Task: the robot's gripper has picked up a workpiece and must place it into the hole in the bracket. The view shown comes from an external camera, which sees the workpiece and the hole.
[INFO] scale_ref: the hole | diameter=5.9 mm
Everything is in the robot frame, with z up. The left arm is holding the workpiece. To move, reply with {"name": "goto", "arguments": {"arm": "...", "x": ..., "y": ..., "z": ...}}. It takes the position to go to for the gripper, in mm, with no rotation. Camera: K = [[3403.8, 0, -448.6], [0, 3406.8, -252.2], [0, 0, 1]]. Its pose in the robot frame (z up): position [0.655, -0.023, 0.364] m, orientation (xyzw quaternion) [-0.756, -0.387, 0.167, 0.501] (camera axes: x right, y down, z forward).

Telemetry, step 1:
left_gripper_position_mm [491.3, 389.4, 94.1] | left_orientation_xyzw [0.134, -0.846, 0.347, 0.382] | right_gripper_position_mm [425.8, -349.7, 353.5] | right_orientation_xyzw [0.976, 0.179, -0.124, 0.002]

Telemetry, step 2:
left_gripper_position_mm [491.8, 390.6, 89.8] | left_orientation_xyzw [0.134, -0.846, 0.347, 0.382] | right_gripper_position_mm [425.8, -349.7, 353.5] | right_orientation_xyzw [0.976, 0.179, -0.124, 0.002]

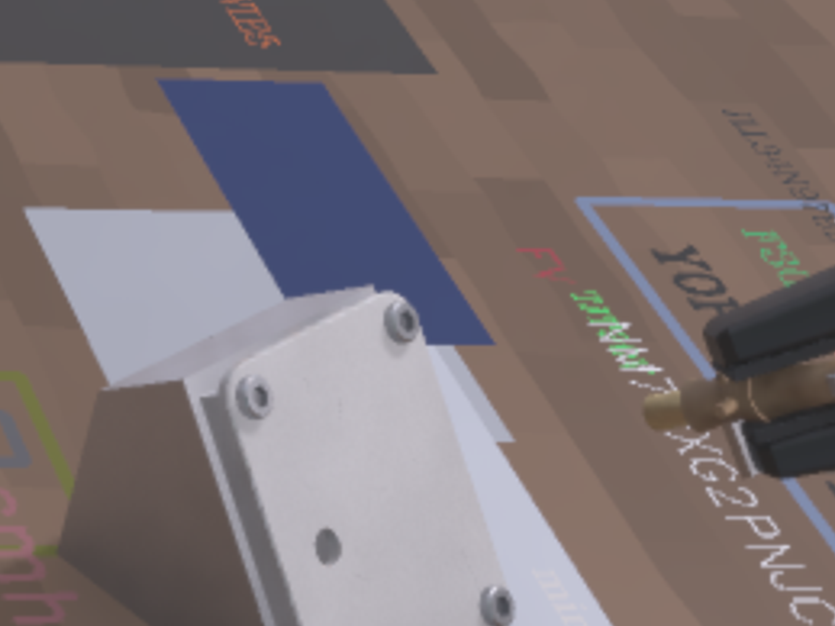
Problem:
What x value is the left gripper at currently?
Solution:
491.8 mm

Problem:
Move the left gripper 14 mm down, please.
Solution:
{"name": "goto", "arguments": {"arm": "left", "x": 491.8, "y": 390.6, "z": 75.8}}

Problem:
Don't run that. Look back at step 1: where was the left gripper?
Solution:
[491.3, 389.4, 94.1]

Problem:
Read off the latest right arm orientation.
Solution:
[0.976, 0.179, -0.124, 0.002]
